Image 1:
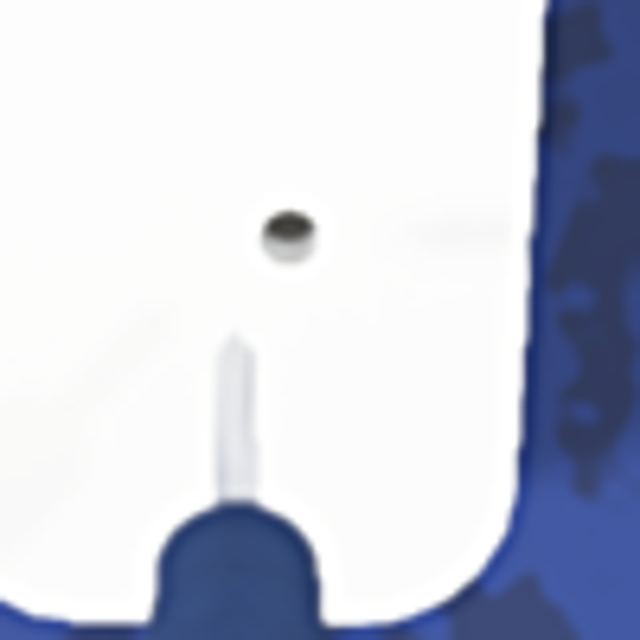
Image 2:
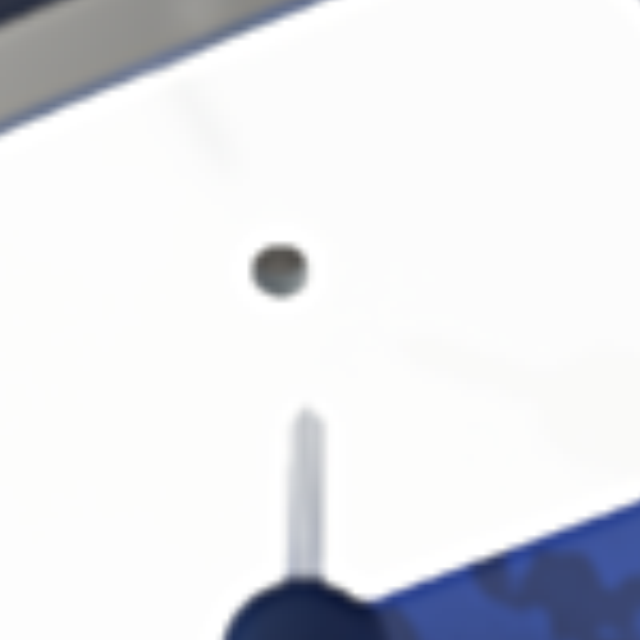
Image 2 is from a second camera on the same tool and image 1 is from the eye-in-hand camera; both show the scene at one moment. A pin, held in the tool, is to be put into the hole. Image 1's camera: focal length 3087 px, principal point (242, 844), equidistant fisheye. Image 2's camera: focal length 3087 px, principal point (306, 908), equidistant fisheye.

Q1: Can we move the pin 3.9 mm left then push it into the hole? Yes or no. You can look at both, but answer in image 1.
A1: No. That move goes the wrong way. Shift the pin 3.9 mm right. Then slide it straight in.
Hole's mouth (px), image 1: (289, 237)
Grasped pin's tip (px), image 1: (234, 329)
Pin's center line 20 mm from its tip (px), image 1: (236, 460)
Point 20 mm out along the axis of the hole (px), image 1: (294, 352)
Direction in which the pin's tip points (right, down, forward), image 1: [-0.01, -0.54, 0.84]
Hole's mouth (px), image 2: (280, 271)
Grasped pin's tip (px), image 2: (308, 402)
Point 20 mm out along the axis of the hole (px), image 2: (277, 384)
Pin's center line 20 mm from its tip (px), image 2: (305, 534)
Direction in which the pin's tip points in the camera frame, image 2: [0.01, -0.54, 0.84]
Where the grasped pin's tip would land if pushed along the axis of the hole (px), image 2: (308, 315)
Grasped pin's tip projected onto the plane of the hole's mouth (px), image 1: (235, 243)
